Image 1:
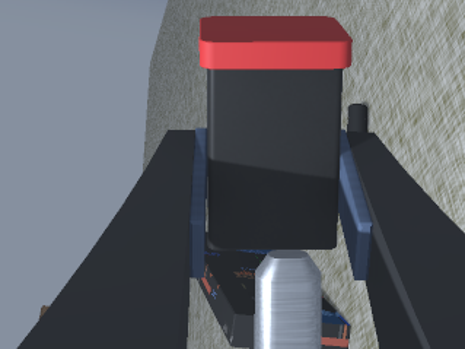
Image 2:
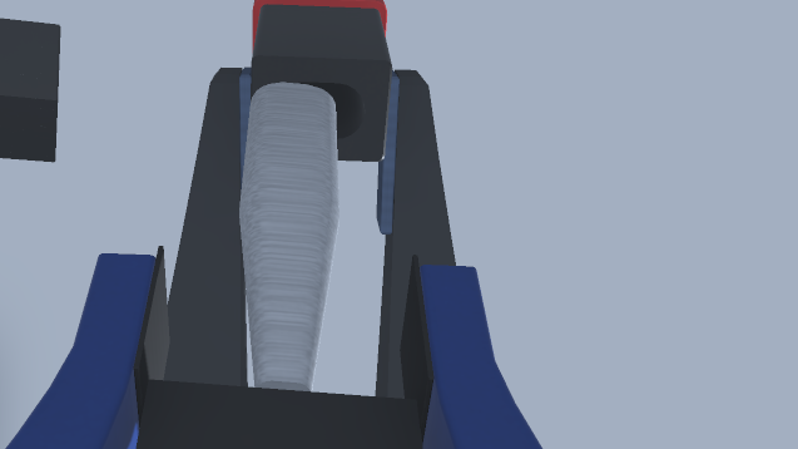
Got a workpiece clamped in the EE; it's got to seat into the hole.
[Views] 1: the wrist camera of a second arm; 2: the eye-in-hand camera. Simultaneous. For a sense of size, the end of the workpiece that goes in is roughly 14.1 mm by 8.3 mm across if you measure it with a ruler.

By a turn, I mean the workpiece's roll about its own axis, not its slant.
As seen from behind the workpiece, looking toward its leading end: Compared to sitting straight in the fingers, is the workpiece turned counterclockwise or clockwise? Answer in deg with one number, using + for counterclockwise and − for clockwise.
-3
